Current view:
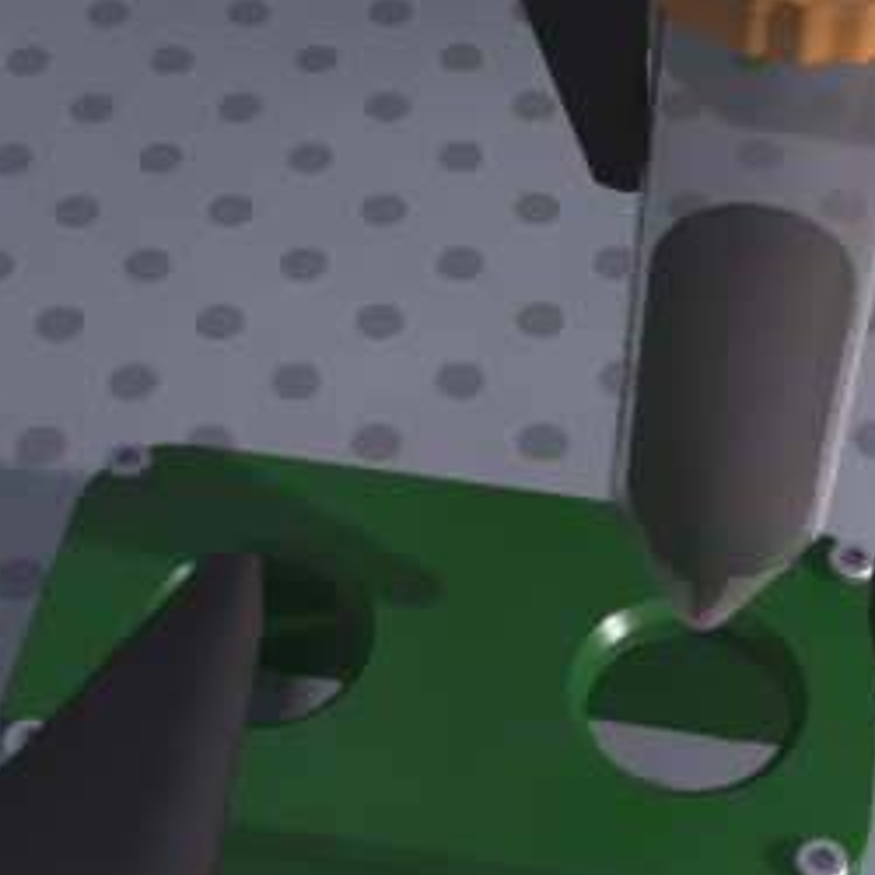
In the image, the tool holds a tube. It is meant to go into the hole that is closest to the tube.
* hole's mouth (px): (687, 693)
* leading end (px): (700, 609)
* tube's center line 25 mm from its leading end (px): (722, 469)
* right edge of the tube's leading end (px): (725, 612)
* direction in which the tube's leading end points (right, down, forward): [-0.02, 0.63, 0.77]
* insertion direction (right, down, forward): [0.00, 0.62, 0.78]
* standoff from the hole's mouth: 16 mm
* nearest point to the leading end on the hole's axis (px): (696, 617)
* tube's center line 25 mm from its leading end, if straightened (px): (716, 471)
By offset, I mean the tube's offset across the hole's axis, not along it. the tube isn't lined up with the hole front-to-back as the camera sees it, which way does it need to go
forward, toward the camera
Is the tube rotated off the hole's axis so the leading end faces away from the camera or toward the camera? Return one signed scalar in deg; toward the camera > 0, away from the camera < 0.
1
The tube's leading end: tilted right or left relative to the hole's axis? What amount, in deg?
1 degree left
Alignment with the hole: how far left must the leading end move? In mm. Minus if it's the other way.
0
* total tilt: 2 degrees
